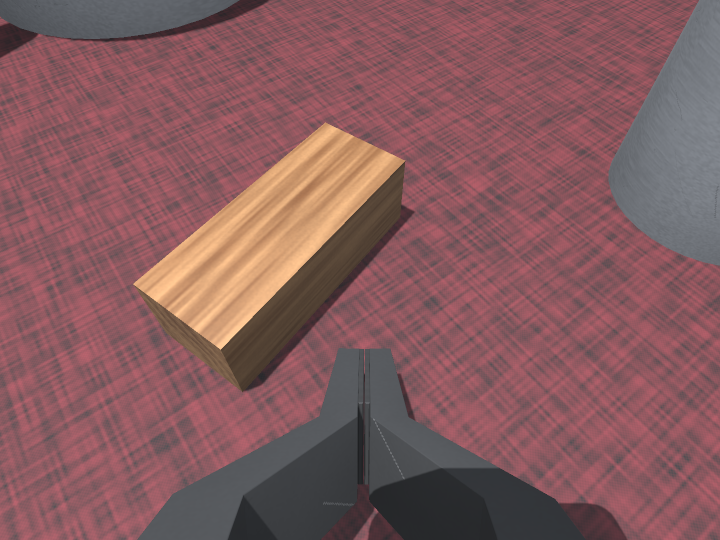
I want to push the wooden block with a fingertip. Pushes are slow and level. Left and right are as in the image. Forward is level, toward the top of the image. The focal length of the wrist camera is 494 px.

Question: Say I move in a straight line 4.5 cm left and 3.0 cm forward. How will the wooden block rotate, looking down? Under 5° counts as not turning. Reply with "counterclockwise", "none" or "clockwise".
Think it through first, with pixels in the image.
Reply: The push goes from (364, 384) to (192, 278).
In the image, it goes mostly left.
The center of mass is at (287, 245). Projected to the push's height, it's at (288, 251).
The push's line passes below the center of mass.
Pushing left, below the center of mass, turns it clockwise.
Answer: clockwise
